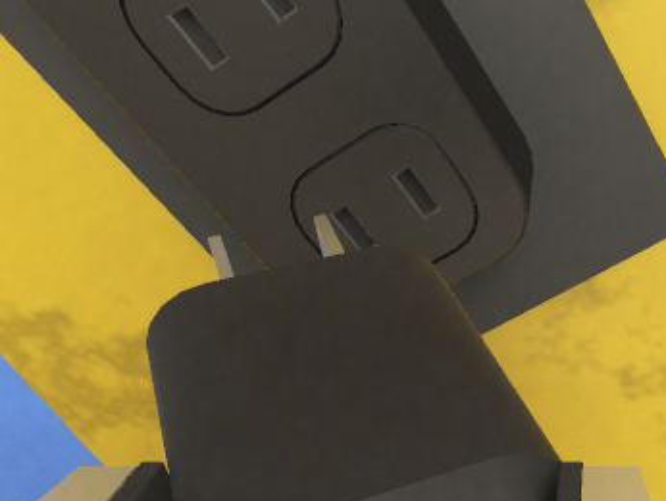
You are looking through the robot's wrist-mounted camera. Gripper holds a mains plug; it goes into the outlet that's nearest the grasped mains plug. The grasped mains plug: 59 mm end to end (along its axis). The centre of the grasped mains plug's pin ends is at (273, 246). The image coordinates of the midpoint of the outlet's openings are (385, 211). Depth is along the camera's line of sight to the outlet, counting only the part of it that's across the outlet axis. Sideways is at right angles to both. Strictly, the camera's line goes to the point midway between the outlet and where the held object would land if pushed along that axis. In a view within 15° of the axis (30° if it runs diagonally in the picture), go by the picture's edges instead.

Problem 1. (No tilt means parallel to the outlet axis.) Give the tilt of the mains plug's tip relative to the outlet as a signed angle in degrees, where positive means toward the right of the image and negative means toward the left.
-24°

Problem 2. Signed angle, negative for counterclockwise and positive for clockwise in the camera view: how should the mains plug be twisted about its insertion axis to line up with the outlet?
-29°

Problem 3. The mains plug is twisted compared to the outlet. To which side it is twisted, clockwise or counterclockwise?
Clockwise

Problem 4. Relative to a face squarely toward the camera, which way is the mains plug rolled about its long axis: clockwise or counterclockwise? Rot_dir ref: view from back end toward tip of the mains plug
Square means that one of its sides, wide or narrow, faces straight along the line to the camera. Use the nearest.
clockwise

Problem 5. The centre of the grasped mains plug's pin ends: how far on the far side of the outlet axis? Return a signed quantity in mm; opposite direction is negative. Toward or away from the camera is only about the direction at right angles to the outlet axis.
-1.7

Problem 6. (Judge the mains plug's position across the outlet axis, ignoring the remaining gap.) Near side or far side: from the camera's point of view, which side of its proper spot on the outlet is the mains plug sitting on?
Near side

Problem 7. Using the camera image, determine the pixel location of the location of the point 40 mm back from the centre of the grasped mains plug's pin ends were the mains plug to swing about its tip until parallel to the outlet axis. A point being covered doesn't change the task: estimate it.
(144, 441)

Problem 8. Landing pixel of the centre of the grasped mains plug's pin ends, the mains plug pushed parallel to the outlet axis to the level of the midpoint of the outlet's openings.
(327, 165)
